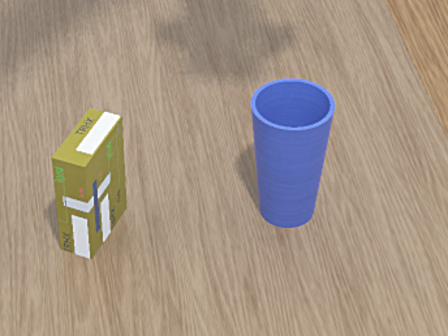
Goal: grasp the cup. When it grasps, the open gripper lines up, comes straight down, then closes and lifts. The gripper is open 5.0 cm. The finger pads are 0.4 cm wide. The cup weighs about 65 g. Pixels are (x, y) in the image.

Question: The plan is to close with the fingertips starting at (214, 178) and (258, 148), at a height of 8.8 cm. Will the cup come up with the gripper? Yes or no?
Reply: No
